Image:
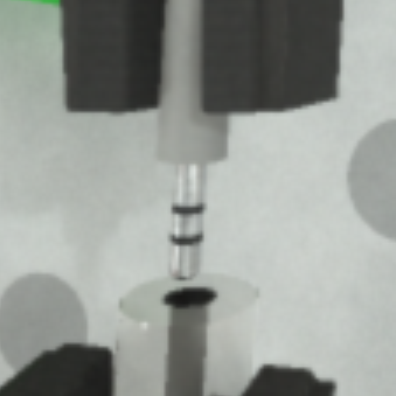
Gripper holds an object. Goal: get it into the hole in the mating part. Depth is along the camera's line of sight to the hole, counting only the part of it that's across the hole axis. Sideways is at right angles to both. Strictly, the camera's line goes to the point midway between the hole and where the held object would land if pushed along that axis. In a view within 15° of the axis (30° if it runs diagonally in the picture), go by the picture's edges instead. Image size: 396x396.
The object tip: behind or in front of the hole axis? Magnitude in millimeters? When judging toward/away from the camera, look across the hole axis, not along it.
2 mm behind
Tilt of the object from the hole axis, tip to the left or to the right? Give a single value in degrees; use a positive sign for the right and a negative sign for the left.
0
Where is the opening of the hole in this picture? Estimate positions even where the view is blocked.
(190, 297)
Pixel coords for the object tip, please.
(184, 275)
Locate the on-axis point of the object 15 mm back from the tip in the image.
(192, 148)
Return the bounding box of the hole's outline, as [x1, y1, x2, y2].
[170, 290, 209, 304]
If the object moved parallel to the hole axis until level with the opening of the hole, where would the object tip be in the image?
(183, 290)
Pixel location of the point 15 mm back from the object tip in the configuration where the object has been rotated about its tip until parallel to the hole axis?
(192, 148)
